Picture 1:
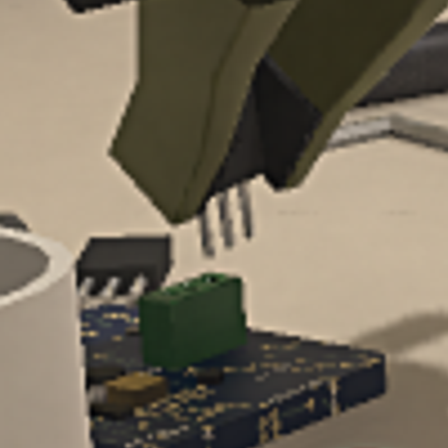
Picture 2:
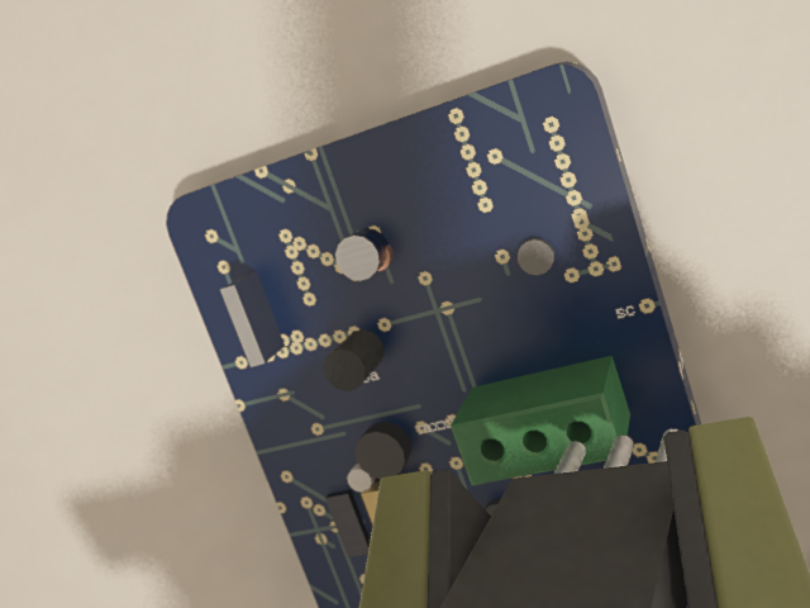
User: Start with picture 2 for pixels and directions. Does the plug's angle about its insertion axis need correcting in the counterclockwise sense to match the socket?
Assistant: Yes.

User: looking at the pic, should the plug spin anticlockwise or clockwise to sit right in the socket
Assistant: anticlockwise

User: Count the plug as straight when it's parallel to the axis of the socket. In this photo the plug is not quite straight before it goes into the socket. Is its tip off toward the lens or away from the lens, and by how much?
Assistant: Toward the lens, 2.6°

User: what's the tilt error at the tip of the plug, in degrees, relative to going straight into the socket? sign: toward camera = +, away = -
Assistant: +2.6°

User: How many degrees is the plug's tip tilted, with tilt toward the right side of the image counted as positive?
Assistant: 4.9°

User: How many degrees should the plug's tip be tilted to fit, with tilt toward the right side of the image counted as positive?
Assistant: -4.9°

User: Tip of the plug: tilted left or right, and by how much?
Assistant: Right by 4.9°

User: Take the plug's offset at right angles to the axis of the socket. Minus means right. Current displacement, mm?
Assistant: -9.1 mm

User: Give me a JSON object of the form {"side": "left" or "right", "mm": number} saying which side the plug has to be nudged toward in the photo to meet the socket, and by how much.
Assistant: {"side": "left", "mm": 9.1}

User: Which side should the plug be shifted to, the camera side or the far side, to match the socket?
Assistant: The far side, 5.0 mm.

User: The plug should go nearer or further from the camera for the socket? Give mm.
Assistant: Further, 5.0 mm.
